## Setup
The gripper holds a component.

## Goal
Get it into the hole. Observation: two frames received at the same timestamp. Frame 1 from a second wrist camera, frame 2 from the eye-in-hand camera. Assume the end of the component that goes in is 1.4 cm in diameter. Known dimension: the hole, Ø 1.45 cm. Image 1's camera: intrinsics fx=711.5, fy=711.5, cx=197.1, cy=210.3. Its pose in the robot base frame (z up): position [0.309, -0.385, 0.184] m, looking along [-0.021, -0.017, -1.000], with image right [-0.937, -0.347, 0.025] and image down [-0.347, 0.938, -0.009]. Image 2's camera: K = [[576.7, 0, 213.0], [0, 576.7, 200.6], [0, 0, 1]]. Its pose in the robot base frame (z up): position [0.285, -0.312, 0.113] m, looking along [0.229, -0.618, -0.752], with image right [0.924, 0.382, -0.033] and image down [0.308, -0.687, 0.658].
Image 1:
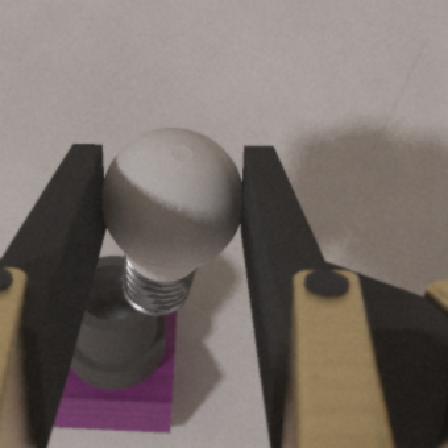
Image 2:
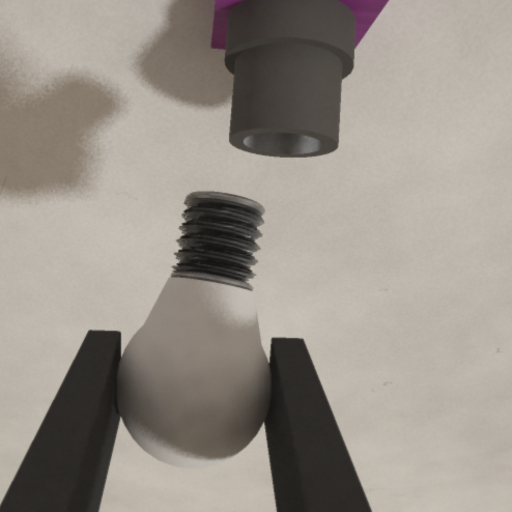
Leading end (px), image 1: (156, 286)
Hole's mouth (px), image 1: (112, 291)
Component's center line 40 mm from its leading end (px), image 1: (181, 158)
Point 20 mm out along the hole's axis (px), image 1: (108, 235)
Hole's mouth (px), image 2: (282, 144)
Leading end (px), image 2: (225, 202)
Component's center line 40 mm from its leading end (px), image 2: (181, 457)
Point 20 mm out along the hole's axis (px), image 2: (275, 254)
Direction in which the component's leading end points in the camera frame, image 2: [0.17, -0.96, 0.23]
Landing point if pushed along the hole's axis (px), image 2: (231, 128)
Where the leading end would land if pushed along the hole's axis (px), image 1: (155, 319)
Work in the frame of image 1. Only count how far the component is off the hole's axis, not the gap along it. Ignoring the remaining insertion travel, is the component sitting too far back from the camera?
No.
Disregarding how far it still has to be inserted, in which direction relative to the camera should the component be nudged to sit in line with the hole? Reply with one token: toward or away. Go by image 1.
away
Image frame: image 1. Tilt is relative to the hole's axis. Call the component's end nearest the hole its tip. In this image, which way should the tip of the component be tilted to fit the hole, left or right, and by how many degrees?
Right, 5 degrees
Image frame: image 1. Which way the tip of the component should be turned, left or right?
It should be turned to the right.
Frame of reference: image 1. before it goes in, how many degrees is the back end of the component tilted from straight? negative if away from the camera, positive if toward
+4°
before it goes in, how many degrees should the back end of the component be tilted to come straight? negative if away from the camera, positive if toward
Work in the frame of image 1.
-4°
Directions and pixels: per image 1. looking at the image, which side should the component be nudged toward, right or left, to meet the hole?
left
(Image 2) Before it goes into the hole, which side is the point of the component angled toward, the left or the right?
It's angled toward the right.
